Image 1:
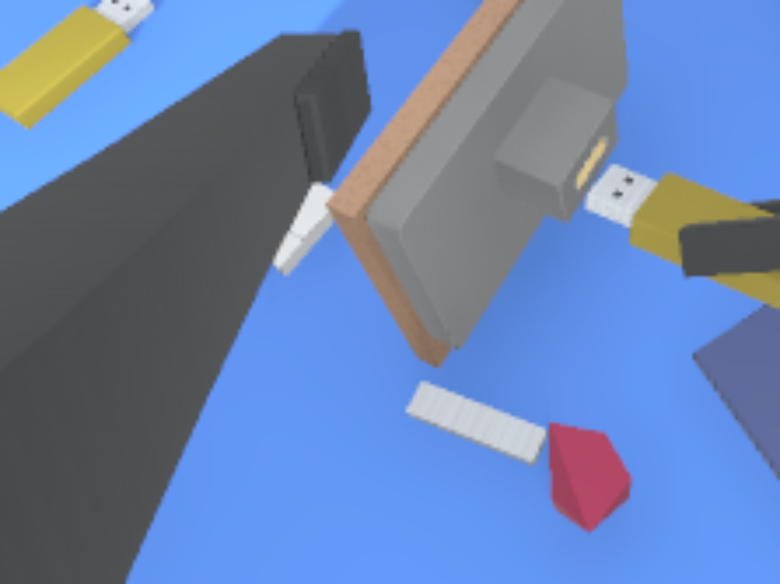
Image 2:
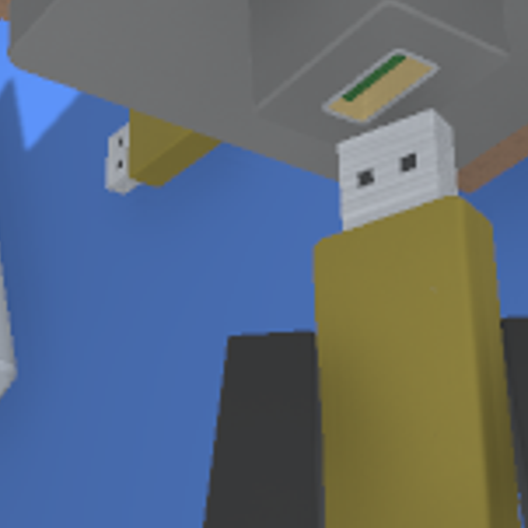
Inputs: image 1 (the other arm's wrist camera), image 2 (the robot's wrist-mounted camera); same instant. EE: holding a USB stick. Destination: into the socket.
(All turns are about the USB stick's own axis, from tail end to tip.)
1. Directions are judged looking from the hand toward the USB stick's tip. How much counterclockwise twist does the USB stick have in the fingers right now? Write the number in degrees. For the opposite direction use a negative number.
30

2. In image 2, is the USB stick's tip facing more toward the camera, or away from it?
Away
